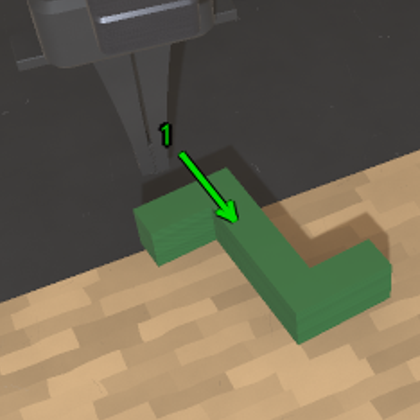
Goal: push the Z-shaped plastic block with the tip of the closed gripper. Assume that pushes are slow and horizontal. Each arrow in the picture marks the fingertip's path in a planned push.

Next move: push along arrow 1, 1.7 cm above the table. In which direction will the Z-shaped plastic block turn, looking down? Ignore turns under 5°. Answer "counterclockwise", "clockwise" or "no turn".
no turn
